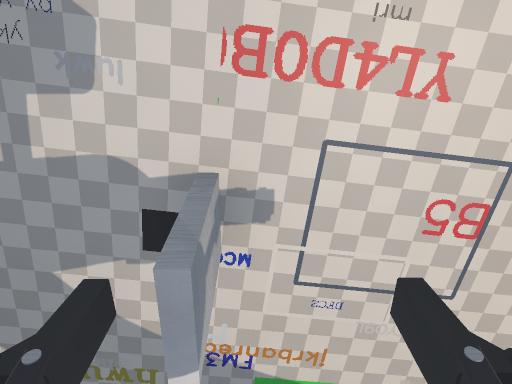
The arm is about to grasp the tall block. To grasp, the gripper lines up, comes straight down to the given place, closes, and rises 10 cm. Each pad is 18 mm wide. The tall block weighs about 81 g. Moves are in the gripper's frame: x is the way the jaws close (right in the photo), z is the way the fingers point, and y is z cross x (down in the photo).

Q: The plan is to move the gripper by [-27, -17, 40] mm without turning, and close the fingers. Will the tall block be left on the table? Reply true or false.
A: false
